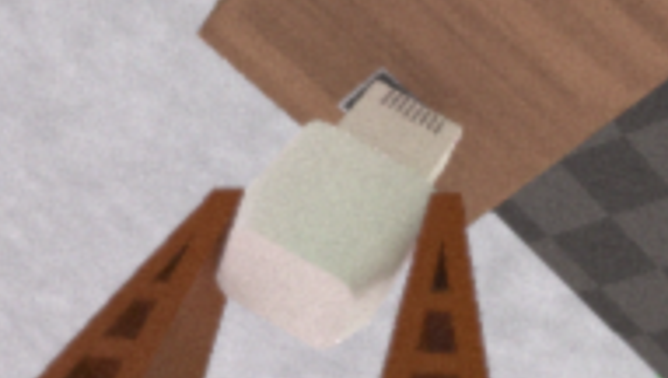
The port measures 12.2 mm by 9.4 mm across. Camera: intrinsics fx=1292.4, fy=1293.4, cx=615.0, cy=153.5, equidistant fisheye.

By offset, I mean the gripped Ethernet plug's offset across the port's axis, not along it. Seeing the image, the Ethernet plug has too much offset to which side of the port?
The right
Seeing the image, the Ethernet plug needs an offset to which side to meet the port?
The left
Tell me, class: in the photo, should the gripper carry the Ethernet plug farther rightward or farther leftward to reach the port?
It should carry it farther leftward.
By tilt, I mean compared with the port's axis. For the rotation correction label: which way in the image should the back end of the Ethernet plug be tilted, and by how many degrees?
Right, 12°
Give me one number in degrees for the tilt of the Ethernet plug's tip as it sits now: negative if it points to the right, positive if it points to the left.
-12°
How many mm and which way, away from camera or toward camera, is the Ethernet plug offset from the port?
1.1 mm toward the camera.
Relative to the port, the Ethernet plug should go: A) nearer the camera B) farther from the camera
B
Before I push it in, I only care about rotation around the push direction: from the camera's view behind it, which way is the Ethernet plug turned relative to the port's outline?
Counterclockwise
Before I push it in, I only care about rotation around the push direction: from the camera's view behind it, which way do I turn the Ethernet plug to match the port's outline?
Clockwise
